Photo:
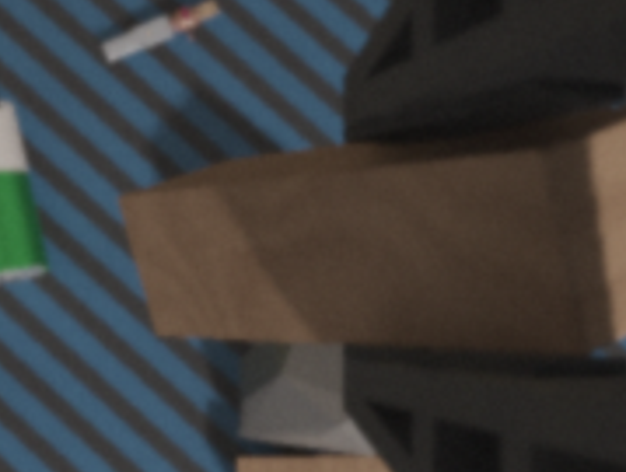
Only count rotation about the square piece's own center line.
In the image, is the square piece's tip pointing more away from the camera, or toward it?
away

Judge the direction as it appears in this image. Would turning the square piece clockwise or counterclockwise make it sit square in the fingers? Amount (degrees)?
clockwise, 18°
